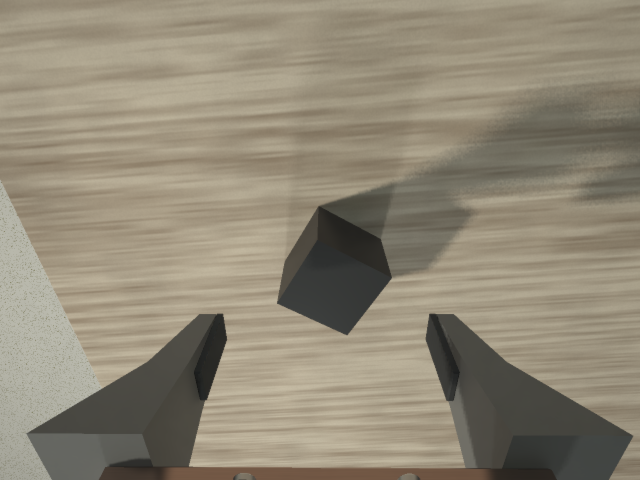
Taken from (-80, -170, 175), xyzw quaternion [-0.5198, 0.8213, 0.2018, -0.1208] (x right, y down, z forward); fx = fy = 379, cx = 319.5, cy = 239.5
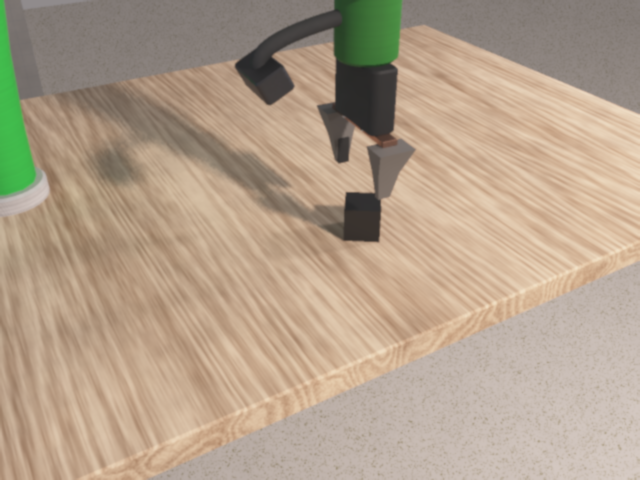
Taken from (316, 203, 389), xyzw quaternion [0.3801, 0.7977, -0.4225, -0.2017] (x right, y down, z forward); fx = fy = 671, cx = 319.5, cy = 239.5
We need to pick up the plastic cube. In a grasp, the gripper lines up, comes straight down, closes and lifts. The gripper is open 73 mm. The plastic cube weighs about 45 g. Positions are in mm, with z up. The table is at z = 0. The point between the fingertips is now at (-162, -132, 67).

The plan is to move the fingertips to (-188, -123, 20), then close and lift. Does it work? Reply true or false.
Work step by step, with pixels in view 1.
Open fingertips: (260, 307) and (405, 307)
Their height above the table: 20 mm
Way in: clear.
The fingers overlap it by 17 mm from their tips.
They meet a corner or a slope.
That's too steep for friction to hold.
Answer: false

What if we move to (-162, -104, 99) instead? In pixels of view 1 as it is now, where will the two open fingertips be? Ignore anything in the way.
(122, 425) and (362, 426)

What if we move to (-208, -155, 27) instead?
(334, 322) and (483, 322)
